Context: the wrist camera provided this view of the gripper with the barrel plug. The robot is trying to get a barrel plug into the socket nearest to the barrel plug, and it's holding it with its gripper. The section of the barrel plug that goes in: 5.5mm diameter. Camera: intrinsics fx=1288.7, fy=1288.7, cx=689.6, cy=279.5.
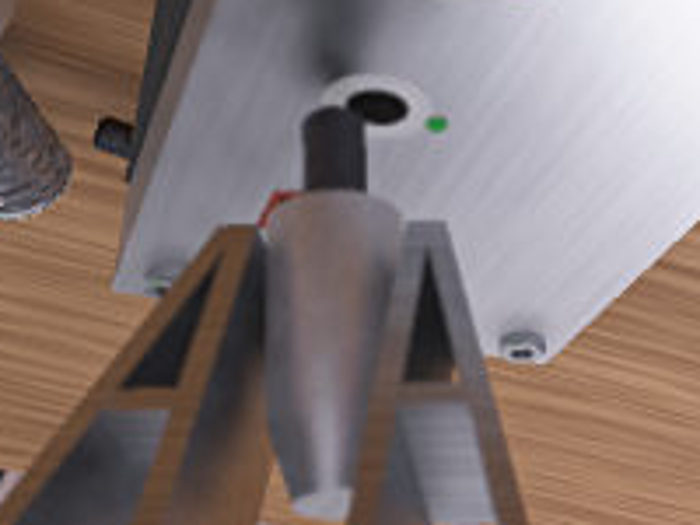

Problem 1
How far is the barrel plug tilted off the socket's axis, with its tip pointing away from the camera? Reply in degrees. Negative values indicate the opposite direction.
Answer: 0
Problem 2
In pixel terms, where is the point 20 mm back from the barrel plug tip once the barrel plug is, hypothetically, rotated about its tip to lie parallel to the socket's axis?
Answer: [316, 318]
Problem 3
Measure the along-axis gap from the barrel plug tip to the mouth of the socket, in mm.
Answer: 2.4
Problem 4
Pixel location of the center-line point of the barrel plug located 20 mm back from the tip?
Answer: [338, 320]
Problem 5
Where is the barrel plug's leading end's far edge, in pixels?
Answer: [333, 129]
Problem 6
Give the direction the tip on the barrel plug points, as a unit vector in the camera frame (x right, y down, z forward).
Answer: [-0.14, -0.89, 0.44]
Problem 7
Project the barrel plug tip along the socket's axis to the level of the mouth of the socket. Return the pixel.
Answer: [335, 95]
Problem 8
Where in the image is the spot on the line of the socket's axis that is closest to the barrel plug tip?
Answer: [376, 129]
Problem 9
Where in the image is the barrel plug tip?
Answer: [333, 117]
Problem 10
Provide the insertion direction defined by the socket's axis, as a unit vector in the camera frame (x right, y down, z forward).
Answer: [-0.06, -0.88, 0.47]
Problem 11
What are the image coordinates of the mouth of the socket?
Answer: [377, 107]
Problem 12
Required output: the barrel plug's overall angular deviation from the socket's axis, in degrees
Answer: 5
